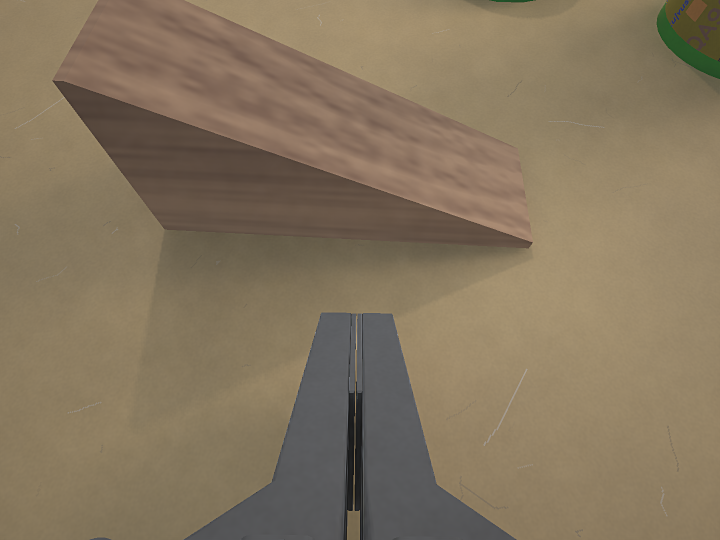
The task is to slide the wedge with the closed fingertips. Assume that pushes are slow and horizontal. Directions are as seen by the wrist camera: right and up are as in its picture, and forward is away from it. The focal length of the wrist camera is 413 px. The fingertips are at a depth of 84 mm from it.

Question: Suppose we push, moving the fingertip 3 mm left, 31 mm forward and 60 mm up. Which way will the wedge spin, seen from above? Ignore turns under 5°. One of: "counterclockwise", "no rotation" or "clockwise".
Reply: counterclockwise

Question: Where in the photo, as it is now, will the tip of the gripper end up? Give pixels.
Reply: (344, 122)

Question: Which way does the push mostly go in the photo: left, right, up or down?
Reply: up

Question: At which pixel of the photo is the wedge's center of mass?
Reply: (292, 148)

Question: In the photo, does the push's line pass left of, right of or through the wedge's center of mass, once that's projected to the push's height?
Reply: Right of it
